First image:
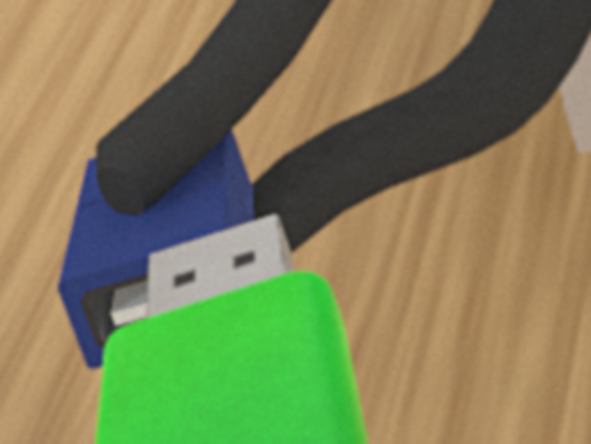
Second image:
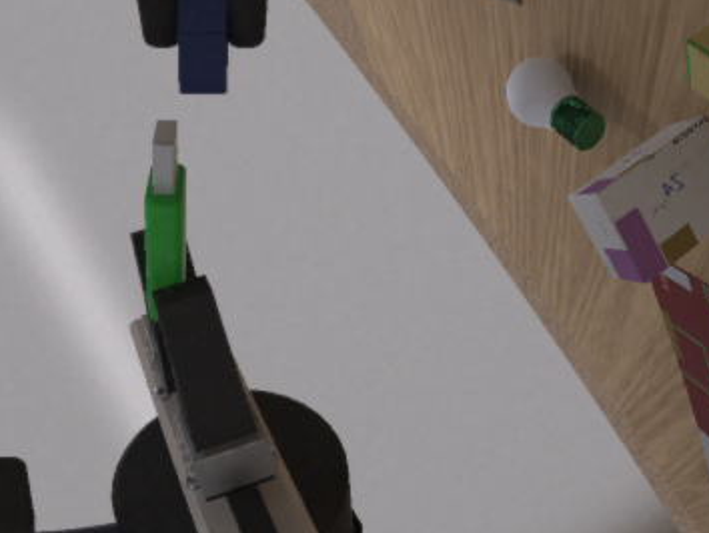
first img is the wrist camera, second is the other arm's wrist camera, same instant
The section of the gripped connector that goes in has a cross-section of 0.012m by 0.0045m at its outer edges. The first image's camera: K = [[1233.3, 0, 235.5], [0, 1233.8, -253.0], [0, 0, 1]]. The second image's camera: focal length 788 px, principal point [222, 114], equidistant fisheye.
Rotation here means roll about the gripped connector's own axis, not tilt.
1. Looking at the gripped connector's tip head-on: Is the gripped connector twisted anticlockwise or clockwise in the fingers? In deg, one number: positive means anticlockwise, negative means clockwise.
-18

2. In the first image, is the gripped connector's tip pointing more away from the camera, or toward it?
Away
